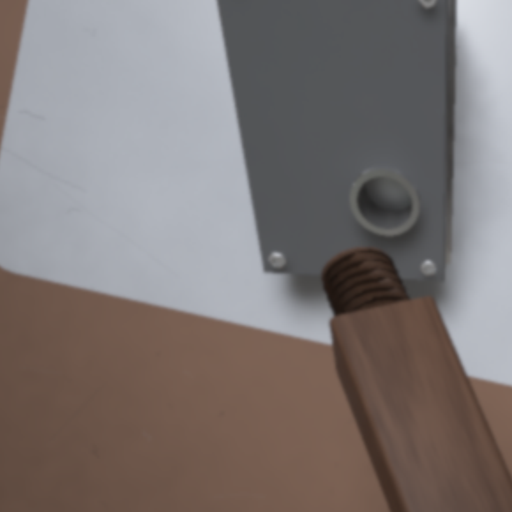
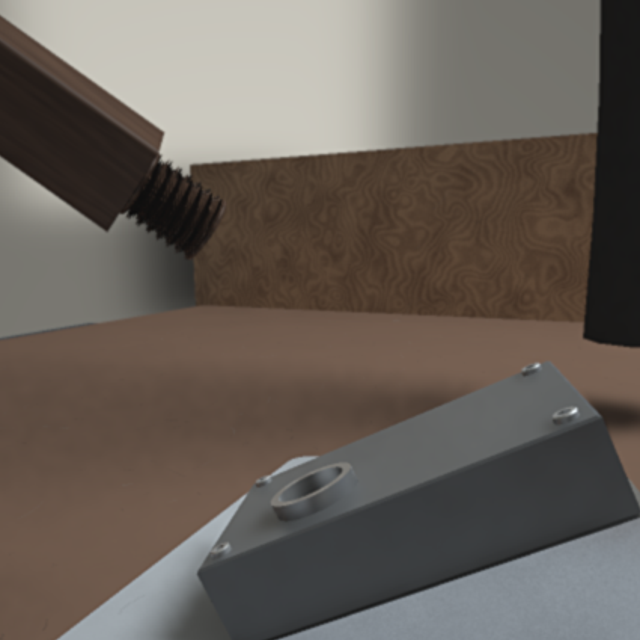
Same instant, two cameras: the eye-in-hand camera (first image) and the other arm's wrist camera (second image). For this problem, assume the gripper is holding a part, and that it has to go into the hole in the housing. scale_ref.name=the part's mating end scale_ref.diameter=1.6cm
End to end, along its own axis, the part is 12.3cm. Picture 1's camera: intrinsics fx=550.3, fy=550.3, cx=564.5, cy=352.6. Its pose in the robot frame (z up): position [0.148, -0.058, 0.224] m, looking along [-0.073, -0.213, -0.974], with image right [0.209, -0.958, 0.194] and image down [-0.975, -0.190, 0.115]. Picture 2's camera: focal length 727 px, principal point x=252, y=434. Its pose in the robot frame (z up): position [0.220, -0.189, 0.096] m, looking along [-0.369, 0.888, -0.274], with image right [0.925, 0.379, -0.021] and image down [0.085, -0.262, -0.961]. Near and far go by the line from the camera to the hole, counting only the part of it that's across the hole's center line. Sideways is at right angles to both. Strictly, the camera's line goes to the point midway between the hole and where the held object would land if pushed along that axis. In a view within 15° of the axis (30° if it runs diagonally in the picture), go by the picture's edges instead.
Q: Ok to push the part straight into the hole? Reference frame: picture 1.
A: No. Tilt the part's rear end 30.0° left and 15.4° to the near side, pivoting on its tip. Shift the part 5.2 mm to the far side. Then push it straight in.
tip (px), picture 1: x=357, y=270
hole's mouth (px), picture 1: x=385, y=203
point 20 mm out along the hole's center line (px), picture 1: x=376, y=225
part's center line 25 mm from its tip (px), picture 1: x=394, y=361
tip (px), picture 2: x=207, y=231
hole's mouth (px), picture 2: x=310, y=483
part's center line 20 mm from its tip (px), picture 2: x=130, y=176
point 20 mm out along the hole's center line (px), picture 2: x=273, y=410
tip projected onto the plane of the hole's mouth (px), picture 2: x=328, y=478
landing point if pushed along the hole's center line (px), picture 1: x=389, y=188
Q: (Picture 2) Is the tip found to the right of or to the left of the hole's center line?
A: right
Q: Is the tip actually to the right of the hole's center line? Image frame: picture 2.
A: yes
